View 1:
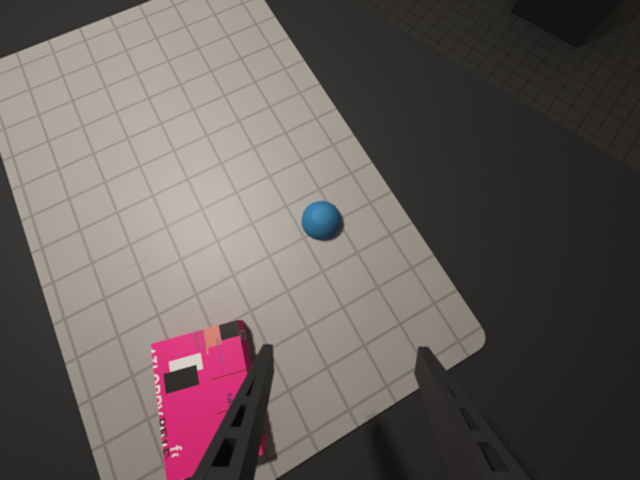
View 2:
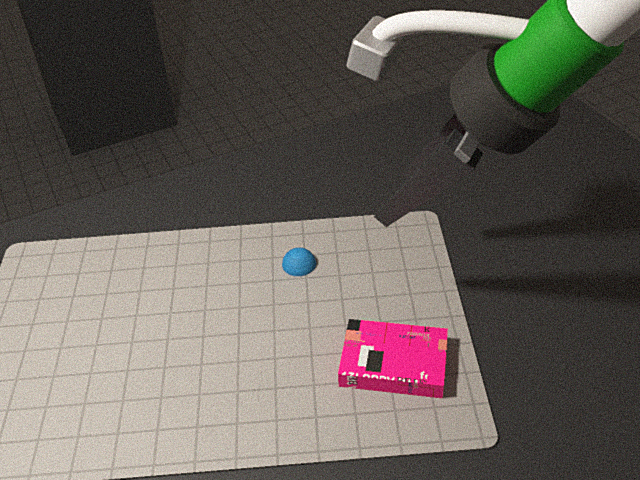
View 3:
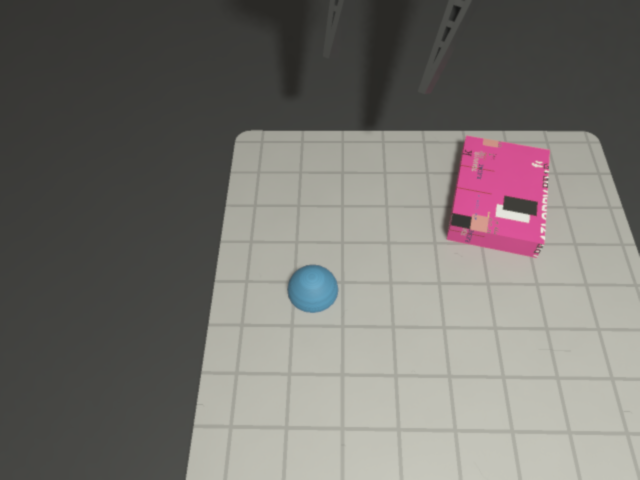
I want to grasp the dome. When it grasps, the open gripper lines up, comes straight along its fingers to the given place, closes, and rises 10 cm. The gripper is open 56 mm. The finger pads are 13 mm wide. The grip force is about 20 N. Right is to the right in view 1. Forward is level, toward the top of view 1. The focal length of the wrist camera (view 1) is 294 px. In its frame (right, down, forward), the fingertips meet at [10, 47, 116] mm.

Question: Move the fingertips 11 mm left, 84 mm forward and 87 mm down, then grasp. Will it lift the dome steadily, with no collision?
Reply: No

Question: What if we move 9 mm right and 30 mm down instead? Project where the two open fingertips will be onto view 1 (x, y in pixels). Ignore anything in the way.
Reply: [302, 350] and [416, 351]

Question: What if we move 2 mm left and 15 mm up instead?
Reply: [260, 363] and [423, 366]

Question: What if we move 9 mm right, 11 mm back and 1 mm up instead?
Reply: [296, 390] and [444, 393]

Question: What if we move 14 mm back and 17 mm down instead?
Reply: [278, 387] and [406, 389]
